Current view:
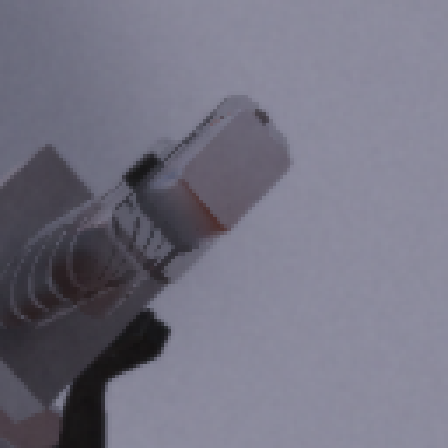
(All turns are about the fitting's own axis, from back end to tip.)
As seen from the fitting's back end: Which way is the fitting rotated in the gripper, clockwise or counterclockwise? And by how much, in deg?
16 degrees counterclockwise
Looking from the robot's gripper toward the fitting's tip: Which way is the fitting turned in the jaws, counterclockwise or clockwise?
Counterclockwise
